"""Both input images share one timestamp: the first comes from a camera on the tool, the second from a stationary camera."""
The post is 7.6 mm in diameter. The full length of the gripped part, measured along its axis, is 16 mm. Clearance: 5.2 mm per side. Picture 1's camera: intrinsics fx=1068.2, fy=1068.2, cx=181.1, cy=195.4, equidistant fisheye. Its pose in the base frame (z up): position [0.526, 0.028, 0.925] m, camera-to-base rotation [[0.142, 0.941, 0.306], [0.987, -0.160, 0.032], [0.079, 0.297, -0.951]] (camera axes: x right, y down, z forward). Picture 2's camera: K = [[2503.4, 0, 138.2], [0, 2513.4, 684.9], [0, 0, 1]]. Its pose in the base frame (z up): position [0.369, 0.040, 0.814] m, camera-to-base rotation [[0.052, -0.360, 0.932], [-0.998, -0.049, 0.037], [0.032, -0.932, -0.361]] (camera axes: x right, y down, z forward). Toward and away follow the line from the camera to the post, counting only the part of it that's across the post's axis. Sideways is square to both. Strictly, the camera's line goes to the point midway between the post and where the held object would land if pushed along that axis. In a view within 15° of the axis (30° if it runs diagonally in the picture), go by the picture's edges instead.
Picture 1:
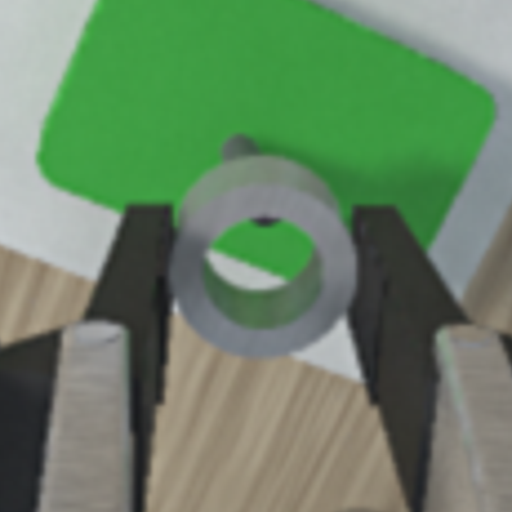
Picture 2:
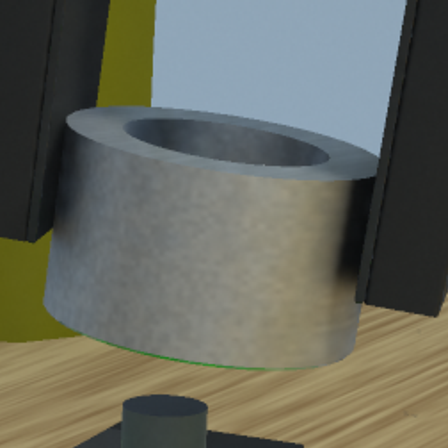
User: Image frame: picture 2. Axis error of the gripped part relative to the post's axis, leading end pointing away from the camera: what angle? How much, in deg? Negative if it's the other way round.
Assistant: +1

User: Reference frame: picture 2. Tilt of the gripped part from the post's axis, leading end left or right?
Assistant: Left

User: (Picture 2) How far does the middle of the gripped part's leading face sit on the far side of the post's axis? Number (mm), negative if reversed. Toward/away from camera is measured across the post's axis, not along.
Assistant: +3

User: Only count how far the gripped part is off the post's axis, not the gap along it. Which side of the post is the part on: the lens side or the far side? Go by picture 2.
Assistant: the far side

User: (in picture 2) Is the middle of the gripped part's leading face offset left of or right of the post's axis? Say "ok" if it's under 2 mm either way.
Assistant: Right

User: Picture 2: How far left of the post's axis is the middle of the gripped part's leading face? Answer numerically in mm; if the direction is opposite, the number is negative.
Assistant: -3

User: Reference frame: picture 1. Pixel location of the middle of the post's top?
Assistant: (266, 205)

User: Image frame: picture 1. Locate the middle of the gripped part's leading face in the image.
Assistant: (259, 238)

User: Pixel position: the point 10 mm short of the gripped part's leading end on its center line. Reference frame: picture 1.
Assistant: (261, 259)

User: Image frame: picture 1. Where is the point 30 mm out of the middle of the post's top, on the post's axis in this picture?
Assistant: (299, 270)

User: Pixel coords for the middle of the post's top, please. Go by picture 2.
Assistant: (165, 405)

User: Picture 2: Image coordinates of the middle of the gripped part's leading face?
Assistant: (198, 324)

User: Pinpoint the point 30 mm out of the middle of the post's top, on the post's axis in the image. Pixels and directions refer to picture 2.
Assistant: (178, 57)

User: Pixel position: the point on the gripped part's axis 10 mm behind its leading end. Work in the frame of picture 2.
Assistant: (215, 212)

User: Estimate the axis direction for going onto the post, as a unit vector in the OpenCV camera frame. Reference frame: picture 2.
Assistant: [-0.03, 0.93, 0.36]

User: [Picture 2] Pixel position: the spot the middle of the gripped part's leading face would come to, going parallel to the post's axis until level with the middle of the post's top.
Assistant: (195, 398)

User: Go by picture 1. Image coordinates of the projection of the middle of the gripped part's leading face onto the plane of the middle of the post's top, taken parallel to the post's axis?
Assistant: (253, 224)

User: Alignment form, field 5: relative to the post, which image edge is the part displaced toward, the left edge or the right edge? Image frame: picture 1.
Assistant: Left edge

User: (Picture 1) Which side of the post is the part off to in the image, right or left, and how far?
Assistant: Left, 3 mm

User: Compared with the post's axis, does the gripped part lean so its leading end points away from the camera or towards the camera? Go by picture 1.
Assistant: Away

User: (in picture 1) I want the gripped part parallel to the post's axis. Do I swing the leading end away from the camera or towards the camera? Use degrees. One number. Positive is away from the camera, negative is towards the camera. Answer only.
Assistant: -3
